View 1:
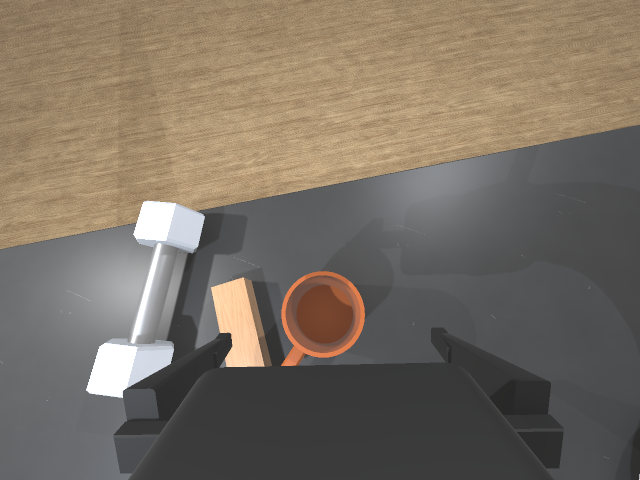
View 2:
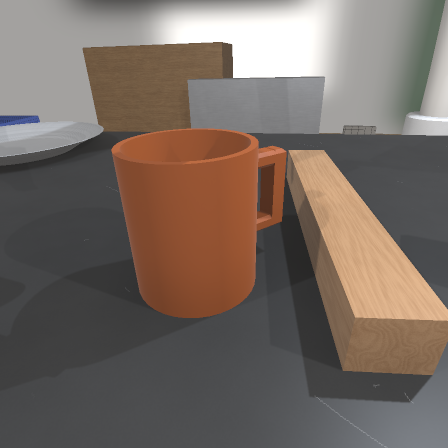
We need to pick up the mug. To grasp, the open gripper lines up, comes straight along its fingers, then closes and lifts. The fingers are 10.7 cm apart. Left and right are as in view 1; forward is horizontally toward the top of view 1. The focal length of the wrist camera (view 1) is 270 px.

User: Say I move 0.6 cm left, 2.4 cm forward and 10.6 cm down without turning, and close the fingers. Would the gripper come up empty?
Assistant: No.
